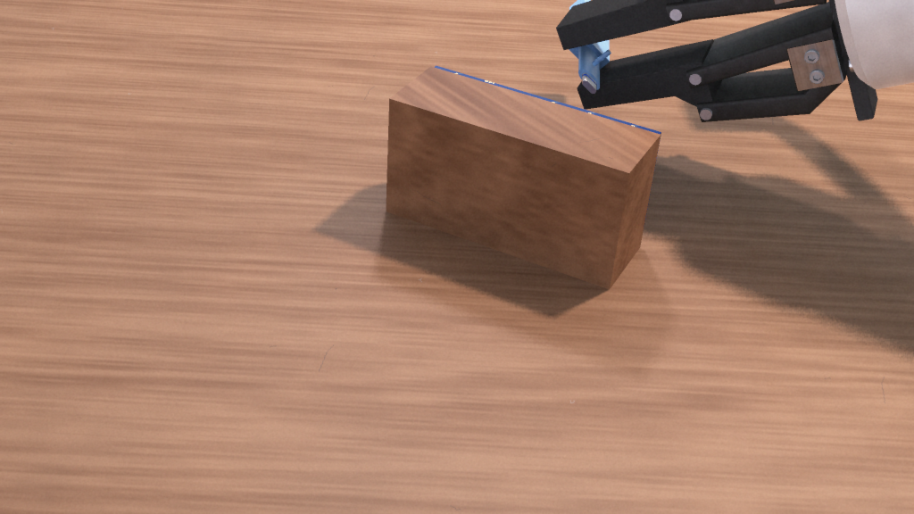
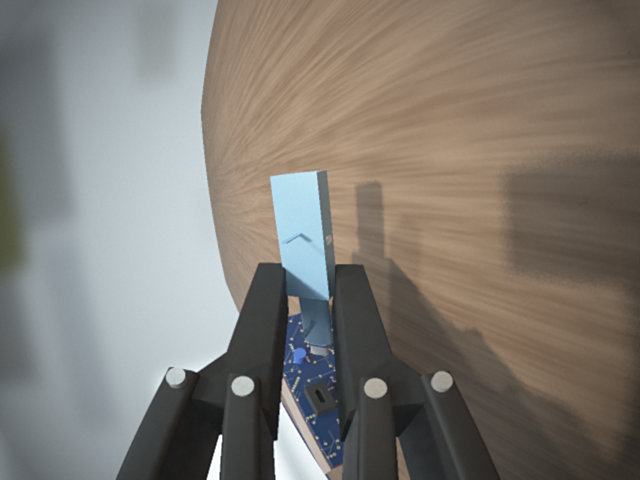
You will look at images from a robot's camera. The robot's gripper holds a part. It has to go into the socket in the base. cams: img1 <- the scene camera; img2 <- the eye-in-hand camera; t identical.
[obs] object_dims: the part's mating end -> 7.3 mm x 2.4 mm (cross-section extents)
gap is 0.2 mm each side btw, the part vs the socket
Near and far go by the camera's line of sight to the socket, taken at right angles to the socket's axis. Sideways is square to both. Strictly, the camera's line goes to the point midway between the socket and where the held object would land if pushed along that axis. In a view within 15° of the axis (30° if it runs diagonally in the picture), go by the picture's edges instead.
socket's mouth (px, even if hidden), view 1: [578, 121]
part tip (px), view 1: [589, 87]
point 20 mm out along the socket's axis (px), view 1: [599, 99]
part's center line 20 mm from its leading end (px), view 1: [589, 63]
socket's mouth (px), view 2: [320, 395]
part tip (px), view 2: [320, 353]
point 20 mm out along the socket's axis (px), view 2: [325, 378]
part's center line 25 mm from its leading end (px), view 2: [313, 298]
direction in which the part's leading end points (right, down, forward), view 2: [0.10, 0.96, 0.27]
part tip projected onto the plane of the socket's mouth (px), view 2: [314, 382]
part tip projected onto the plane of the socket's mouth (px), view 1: [559, 117]
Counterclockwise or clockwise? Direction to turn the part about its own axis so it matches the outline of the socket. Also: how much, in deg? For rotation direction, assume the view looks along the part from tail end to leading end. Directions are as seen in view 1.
clockwise, 42°
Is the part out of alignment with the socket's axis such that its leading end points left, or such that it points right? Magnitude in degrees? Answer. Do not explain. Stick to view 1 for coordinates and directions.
right, 20°
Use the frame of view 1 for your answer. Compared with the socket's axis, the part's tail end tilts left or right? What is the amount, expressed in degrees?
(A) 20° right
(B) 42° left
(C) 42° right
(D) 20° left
D
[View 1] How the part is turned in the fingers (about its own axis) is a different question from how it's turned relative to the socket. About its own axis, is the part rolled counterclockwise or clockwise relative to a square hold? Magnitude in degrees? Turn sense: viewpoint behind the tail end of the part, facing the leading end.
clockwise, 23°
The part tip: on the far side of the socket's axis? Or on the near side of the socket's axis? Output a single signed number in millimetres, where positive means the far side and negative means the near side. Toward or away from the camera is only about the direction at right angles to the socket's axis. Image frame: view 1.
4.8
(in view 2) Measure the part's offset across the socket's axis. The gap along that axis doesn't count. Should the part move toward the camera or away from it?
toward
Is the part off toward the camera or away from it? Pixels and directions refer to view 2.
away
